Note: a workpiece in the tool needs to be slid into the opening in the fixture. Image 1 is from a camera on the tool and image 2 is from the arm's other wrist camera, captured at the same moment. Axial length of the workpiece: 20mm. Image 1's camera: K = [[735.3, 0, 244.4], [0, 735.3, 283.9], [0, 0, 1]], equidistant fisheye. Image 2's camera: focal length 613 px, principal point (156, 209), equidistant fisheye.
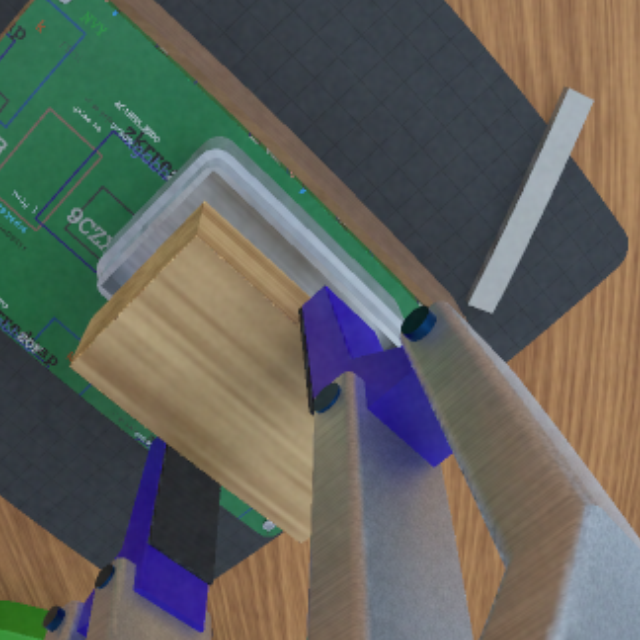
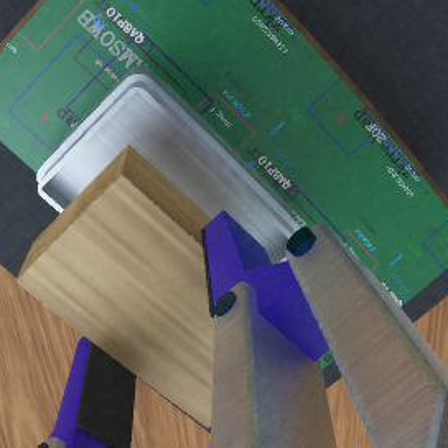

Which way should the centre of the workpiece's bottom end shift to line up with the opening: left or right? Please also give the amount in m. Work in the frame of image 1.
0.0002 m left

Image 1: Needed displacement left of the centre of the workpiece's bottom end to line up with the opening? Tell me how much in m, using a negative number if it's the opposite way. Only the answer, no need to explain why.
0.0002

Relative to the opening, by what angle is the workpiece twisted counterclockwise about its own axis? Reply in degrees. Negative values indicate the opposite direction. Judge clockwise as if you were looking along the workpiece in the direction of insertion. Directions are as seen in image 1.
1

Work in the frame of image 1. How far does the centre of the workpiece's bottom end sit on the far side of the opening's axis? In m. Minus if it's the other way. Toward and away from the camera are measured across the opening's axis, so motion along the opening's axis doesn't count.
-0.0037
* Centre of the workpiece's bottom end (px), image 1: (255, 356)
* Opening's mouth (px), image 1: (255, 320)
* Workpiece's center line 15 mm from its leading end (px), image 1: (255, 394)
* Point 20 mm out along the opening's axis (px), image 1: (254, 360)
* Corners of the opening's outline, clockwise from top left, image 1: (213, 170), (404, 352), (290, 446), (100, 285)
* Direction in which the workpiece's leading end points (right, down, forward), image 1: [0.02, -0.38, 0.92]
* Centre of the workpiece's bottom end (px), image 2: (170, 273)
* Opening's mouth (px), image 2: (171, 218)
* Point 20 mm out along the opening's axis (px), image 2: (171, 250)
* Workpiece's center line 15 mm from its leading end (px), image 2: (170, 305)
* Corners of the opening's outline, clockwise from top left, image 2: (136, 90), (297, 246), (200, 327), (40, 189)
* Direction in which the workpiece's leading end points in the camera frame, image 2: [0.02, -0.39, 0.92]
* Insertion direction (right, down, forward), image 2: [0.02, -0.39, 0.92]
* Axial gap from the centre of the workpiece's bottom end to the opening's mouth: 0.0250 m
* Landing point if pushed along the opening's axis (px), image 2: (170, 230)
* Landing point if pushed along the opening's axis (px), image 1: (256, 306)

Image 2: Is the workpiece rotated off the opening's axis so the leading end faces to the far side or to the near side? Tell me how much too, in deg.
0 deg
